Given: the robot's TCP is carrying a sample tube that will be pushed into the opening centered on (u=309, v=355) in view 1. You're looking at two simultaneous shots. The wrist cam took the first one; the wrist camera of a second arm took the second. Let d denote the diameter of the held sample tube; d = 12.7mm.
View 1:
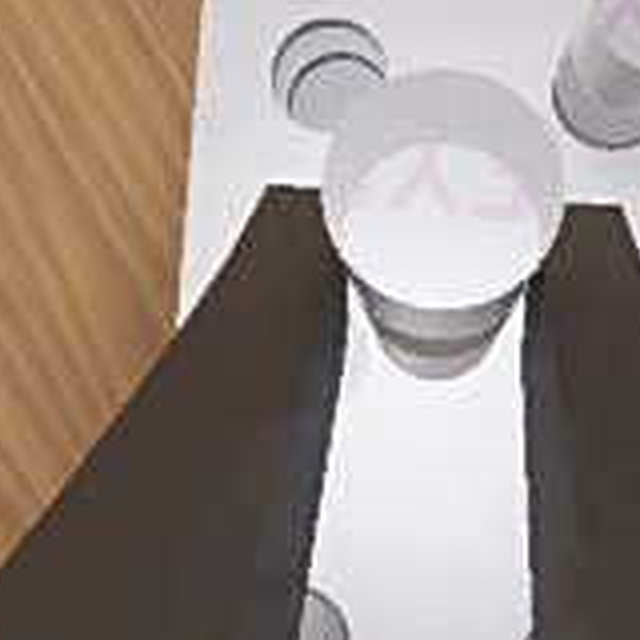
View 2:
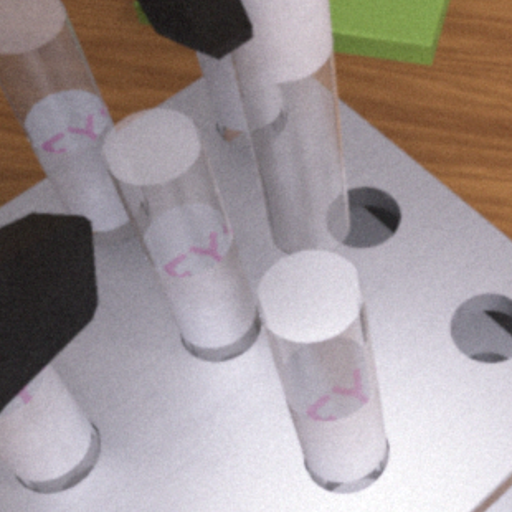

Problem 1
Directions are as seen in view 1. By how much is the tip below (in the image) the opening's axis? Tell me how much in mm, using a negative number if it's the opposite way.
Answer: -3.5
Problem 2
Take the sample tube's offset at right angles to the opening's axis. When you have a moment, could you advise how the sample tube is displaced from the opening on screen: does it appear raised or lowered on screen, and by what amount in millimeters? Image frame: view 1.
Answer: Raised, 3.5 mm
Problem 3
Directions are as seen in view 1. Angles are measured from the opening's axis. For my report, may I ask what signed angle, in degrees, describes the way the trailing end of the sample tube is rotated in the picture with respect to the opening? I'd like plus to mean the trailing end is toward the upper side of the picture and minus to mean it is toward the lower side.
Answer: +3°
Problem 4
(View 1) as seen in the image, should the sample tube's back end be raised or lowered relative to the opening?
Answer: it should be lowered.
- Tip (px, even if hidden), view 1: [435, 320]
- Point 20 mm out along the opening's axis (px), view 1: [295, 353]
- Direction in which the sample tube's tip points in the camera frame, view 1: [0.06, 0.15, 0.99]
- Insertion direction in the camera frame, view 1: [0.07, 0.10, 0.99]
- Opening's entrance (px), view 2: [363, 217]
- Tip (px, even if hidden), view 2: [310, 227]
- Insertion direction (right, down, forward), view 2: [-0.01, 0.55, 0.83]
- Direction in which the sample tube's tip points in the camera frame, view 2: [-0.05, 0.52, 0.85]
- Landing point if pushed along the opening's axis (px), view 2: [320, 278]
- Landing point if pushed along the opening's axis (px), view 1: [435, 324]
